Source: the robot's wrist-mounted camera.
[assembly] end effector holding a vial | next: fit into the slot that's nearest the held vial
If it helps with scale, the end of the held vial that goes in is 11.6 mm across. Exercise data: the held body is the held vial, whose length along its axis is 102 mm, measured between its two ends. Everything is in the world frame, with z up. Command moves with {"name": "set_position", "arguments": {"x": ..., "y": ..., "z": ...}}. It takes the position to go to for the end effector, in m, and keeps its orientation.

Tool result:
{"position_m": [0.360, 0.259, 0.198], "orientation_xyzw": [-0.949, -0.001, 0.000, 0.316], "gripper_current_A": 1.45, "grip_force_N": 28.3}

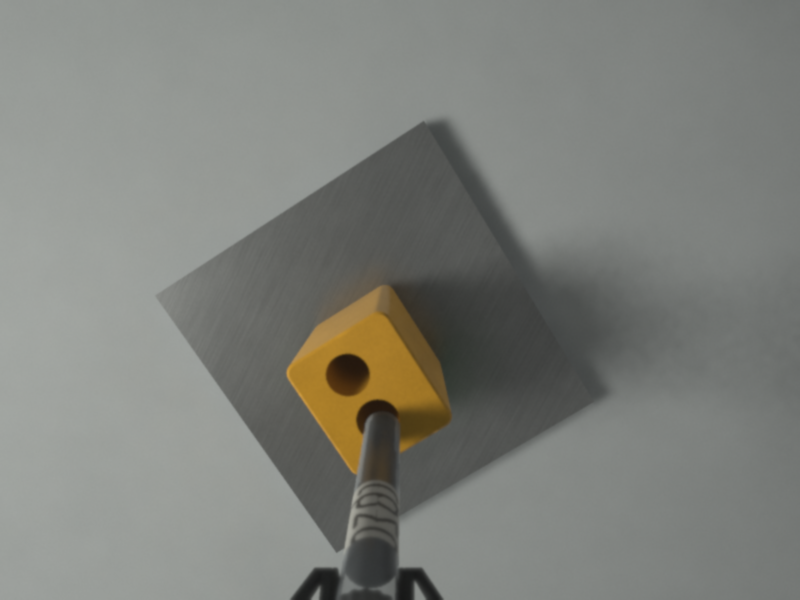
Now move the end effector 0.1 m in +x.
{"name": "set_position", "arguments": {"x": 0.460, "y": 0.259, "z": 0.198}}
